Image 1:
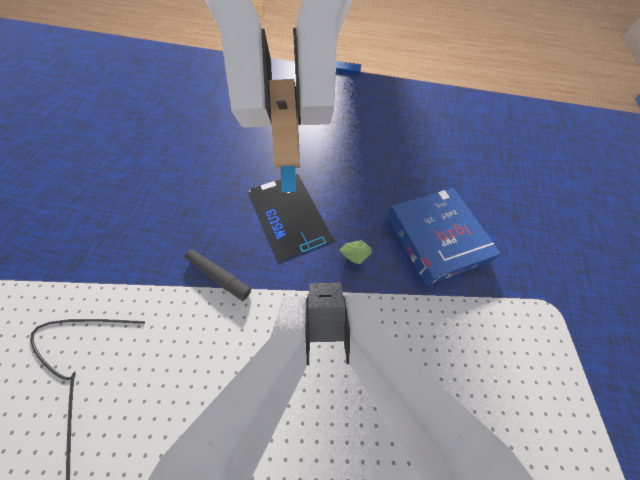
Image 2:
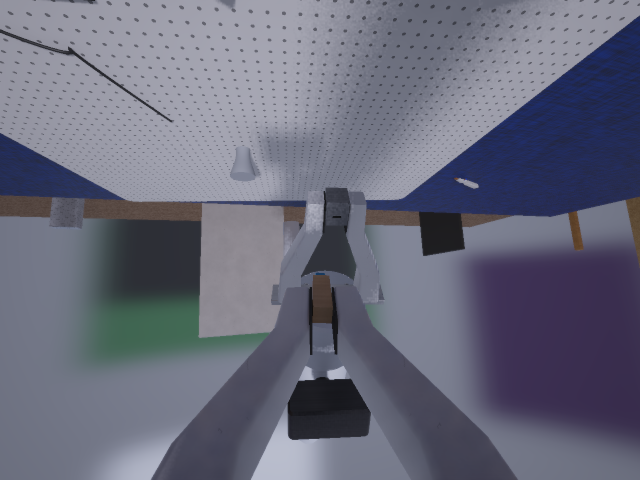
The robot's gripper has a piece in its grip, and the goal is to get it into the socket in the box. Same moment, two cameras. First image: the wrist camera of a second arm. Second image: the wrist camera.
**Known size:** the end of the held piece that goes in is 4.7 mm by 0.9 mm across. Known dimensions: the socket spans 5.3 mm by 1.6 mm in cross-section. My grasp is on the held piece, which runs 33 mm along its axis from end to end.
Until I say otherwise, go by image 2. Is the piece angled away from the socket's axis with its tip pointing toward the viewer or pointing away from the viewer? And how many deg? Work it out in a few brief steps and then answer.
If it were straight, the piece would be seen about 49° from end-on
It's seen about 29° from end-on
Its back end leans 49 - 29 = 20° toward the viewer, so its tip points away from the viewer
Answer: away, 20 degrees

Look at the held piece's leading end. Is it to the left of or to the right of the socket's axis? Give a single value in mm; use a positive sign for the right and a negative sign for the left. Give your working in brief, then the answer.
Tip at (320, 273), socket at (336, 217)
Gap along the axis ≈ 40.8 mm
Pushed straight in, it lands at (317, 221)
Its miss has a component of 19.4 px to the left
Scale that way ≈ 1.7 px/mm
Offset = 19.4 / 1.7 = 11.4 mm
Answer: -11.4

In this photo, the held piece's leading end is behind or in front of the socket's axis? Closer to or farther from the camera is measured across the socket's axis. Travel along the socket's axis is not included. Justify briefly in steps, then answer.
Image 2: tip at (320, 273), socket at (336, 217)
Image 1: tip at (289, 191), socket at (325, 296)
Let g be the gap along the axis, d the offset away from image 2's camera, and s the offset to the right in image 2
s ≈ -11.4 mm
In image 2 it looks 26.0 mm out along the axis: 0.61 g + 0.79 d + 0.04 s = 26.0
In image 1 it looks 32.2 mm out along the axis: 0.84 g - 0.54 d + 0.09 s = 32.2
Solving: g = 40.8 mm, d = 2.0 mm
Answer: behind
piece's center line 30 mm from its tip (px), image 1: (283, 94)
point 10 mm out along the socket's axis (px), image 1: (324, 272)
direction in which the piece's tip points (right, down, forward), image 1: [0.05, 1.00, 0.05]
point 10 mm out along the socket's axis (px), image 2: (338, 228)
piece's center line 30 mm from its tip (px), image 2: (322, 311)
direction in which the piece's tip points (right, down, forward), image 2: [-0.02, -0.38, 0.93]
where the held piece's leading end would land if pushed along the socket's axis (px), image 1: (295, 301)

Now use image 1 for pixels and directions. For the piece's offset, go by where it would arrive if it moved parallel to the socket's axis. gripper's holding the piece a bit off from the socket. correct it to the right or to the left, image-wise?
to the right

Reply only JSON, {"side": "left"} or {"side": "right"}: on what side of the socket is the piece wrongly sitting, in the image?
{"side": "left"}
